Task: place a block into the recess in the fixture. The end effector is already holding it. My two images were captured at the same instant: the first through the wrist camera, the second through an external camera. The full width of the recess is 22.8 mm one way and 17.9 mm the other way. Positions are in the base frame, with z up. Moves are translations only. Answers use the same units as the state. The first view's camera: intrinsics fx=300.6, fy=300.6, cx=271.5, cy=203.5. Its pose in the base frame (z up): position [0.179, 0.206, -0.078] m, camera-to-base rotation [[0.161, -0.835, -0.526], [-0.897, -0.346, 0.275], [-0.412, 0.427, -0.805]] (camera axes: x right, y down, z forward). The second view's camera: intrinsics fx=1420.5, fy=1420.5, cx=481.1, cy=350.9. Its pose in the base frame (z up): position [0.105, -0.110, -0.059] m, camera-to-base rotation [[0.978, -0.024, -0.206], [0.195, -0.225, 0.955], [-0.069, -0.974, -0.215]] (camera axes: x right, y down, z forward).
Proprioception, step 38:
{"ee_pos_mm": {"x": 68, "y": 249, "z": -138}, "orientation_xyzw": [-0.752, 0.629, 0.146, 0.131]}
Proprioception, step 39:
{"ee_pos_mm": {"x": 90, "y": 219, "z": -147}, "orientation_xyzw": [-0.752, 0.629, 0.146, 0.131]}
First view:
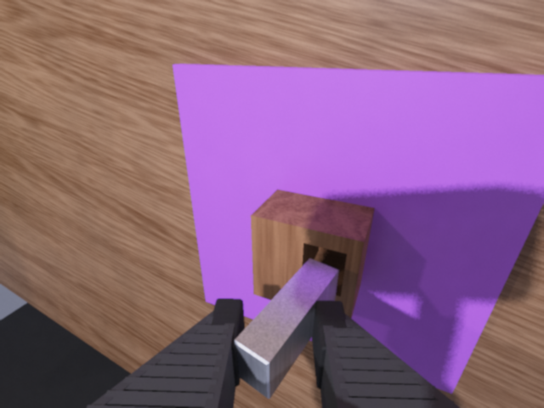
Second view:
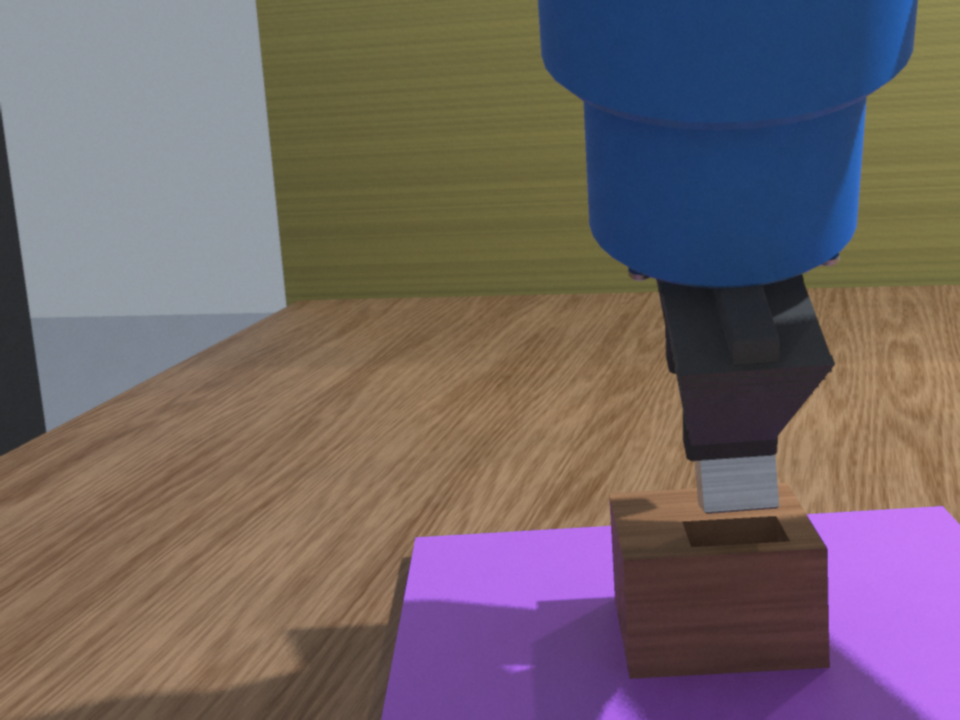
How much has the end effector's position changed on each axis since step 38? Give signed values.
{"x": 22, "y": -30, "z": -9}
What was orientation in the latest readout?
[-0.752, 0.629, 0.146, 0.131]
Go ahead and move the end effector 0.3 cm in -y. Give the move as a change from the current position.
{"x": 0, "y": -3, "z": 0}
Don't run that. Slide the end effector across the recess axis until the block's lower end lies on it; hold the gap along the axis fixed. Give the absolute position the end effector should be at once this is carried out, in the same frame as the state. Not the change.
{"x": 89, "y": 221, "z": -147}
